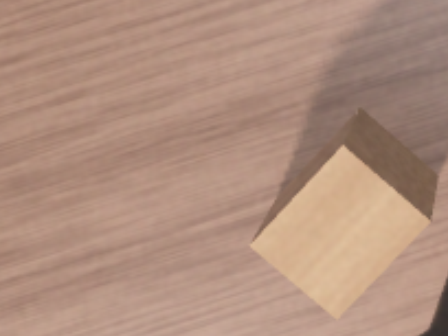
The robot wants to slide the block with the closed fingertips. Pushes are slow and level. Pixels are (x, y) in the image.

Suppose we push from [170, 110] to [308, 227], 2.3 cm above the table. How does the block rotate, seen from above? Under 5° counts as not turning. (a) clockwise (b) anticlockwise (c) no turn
b
